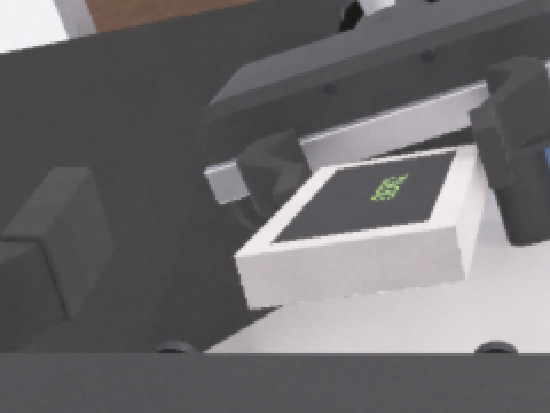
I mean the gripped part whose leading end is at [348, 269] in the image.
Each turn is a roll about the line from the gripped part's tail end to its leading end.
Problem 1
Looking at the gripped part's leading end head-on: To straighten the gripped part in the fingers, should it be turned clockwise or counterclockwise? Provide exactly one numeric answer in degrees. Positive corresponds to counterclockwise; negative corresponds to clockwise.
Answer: 7
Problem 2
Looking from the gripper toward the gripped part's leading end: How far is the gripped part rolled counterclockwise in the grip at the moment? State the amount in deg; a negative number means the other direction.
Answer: 7
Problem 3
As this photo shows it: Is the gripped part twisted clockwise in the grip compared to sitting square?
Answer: Yes
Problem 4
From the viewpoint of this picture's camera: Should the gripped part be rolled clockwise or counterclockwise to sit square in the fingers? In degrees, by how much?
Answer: Counterclockwise, 7°
